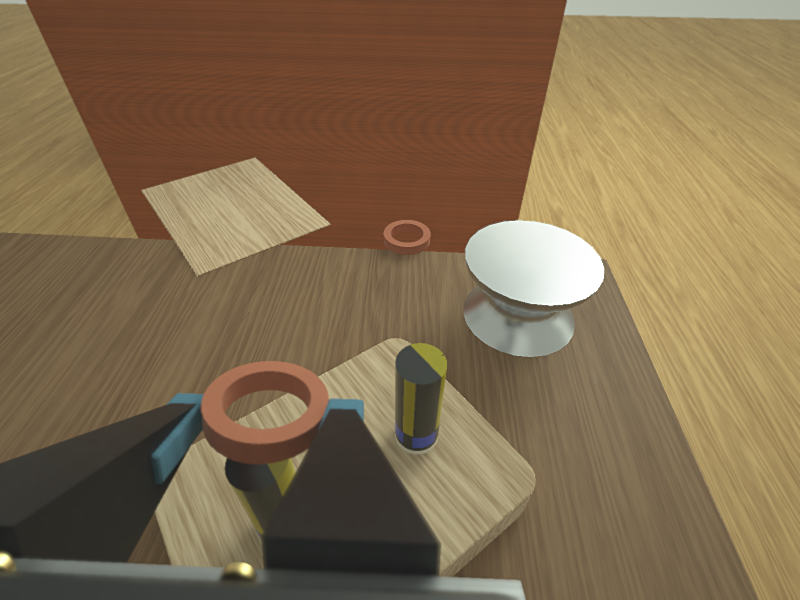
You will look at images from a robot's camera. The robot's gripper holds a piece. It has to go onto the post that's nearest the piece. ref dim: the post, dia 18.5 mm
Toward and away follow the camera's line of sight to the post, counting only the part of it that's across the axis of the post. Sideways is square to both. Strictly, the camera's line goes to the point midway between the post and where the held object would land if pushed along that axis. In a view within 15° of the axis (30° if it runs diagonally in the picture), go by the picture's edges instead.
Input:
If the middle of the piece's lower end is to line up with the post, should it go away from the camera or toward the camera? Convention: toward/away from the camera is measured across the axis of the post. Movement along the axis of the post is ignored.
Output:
Toward
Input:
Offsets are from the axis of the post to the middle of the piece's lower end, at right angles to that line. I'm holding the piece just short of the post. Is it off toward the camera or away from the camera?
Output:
It's off away from the camera.
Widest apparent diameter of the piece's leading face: 124 px
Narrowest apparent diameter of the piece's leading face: 84 px
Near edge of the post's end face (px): [267, 487]
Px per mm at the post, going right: 3.7
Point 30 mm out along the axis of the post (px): [232, 402]
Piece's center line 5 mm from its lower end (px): [267, 404]
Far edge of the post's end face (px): [248, 435]
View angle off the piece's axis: 47 deg
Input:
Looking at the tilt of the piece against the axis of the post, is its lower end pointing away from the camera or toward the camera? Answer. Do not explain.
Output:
Toward
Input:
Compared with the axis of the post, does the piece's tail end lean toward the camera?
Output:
No
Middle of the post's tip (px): [257, 460]
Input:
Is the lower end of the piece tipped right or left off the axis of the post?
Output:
Left
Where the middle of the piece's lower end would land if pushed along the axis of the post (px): [274, 438]
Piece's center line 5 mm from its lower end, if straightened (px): [263, 407]
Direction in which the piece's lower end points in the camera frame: [-0.14, 0.88, 0.45]
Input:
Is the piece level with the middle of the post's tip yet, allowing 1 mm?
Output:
No
